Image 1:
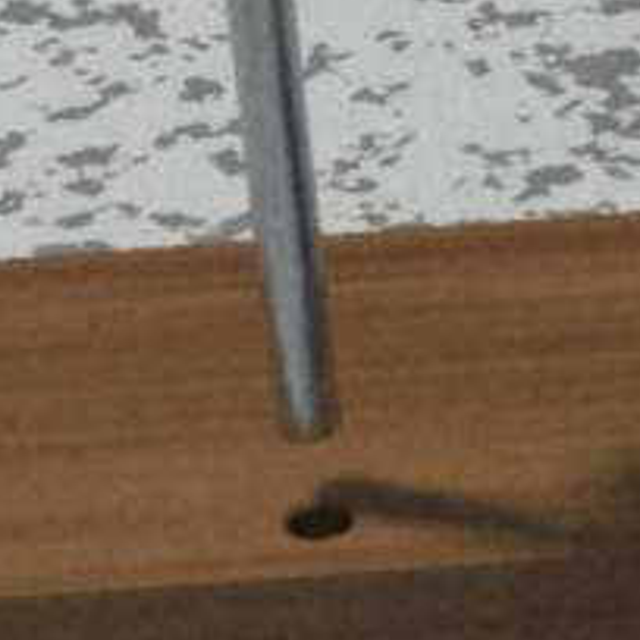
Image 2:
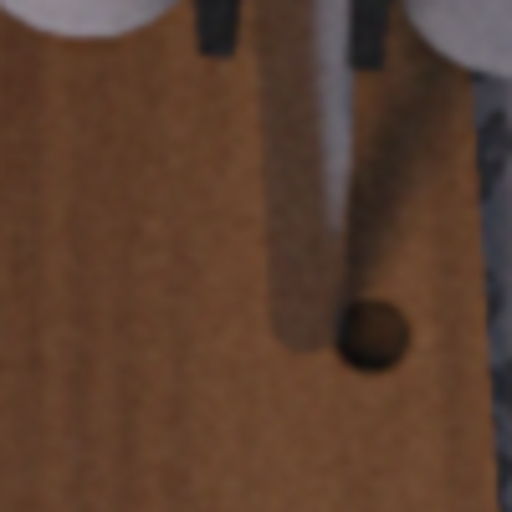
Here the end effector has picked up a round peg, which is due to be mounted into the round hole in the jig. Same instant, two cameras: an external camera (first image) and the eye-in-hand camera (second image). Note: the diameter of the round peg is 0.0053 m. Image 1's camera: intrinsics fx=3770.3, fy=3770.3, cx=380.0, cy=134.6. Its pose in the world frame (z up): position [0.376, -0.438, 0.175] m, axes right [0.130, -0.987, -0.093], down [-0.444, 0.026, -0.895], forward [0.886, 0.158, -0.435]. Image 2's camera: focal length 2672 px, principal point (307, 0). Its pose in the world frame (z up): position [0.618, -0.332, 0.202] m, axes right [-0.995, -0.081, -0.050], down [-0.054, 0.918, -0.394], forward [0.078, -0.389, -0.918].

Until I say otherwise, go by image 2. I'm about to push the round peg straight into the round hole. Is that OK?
Not yet. Swing the round peg's upper end 2.9° left, pivoting on its bottom. Shift the round peg 4 mm right. Then guide it straight in.
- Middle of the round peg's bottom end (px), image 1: (309, 425)
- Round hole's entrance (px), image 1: (319, 518)
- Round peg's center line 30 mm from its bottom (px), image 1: (271, 96)
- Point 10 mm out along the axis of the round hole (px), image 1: (307, 410)
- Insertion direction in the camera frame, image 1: [0.09, 0.90, 0.44]
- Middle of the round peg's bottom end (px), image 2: (306, 316)
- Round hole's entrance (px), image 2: (371, 332)
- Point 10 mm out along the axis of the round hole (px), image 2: (367, 292)
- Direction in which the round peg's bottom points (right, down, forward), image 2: [0.00, 0.40, 0.92]
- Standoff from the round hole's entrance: 6 mm
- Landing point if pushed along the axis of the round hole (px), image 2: (310, 341)
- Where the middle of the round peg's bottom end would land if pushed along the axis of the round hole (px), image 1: (316, 490)
